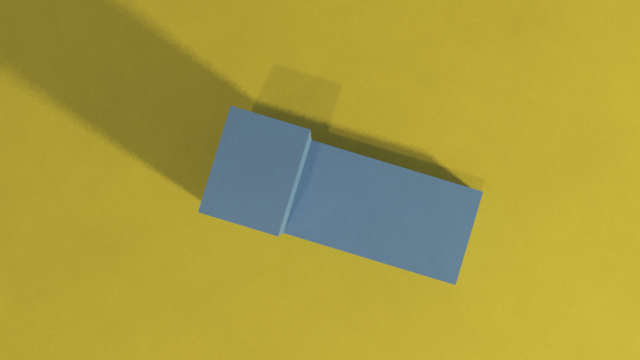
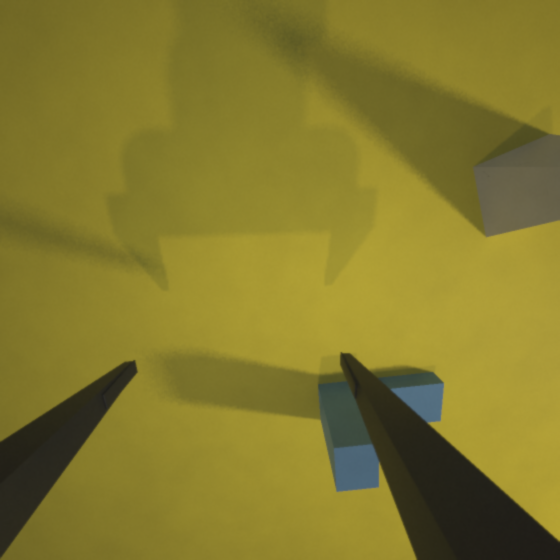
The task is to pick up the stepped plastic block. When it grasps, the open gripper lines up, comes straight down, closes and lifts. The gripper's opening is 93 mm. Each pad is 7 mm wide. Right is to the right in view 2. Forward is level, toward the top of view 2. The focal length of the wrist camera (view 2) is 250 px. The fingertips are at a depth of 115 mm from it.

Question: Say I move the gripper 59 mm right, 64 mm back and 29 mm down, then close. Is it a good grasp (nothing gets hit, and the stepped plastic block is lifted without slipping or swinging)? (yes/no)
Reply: yes
